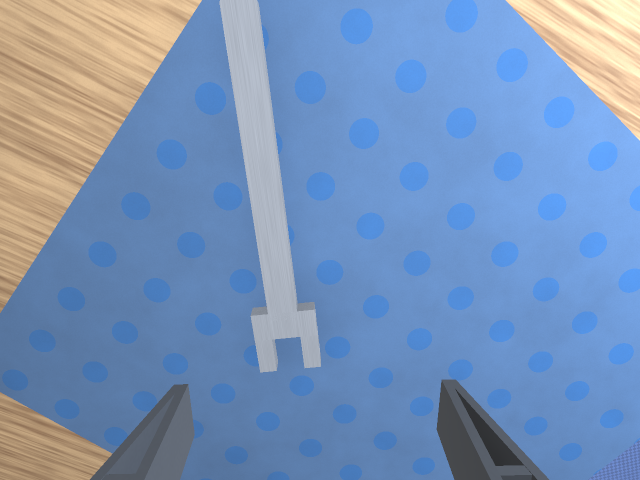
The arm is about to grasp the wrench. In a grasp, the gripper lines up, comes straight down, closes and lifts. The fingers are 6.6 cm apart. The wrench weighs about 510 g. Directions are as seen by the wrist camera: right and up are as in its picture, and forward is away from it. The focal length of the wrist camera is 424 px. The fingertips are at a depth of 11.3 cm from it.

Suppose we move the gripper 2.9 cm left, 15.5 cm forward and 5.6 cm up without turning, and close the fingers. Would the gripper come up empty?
Yes.

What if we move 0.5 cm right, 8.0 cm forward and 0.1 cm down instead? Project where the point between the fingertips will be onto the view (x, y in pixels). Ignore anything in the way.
[329, 340]

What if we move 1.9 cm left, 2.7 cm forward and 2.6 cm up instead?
[259, 297]
